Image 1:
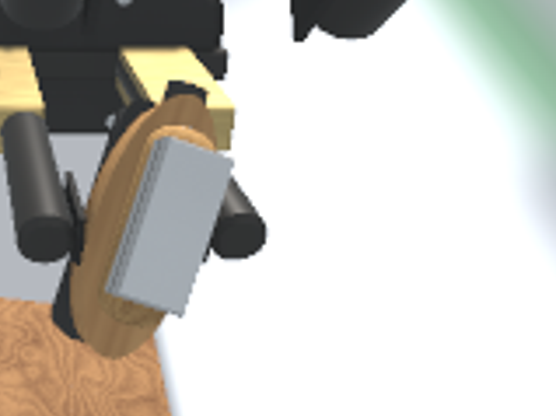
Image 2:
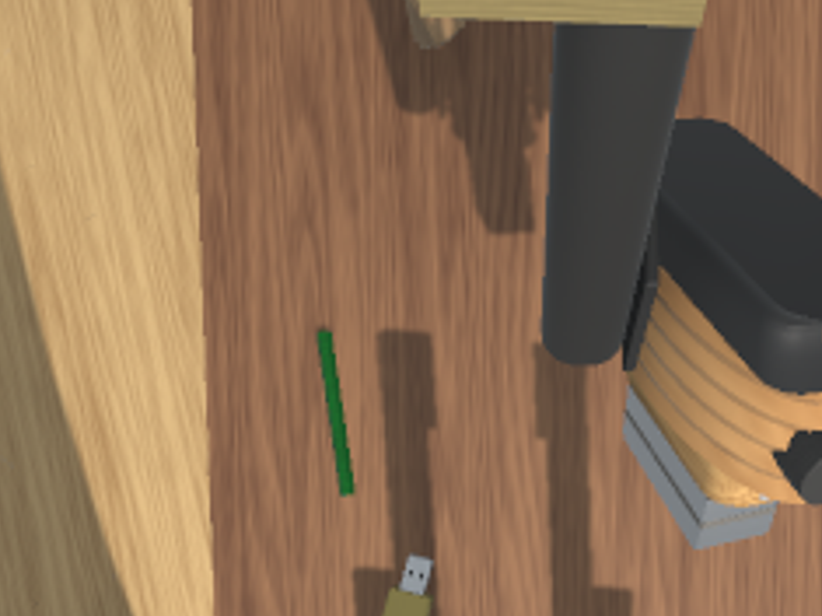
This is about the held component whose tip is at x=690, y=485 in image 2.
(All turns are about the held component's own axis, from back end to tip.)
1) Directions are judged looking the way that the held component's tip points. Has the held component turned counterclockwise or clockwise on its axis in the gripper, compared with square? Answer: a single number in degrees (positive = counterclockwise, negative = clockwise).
+19
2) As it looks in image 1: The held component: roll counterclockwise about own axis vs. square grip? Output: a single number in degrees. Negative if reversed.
-19
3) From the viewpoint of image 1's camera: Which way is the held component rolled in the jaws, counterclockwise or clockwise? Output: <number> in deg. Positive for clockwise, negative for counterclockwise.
+19
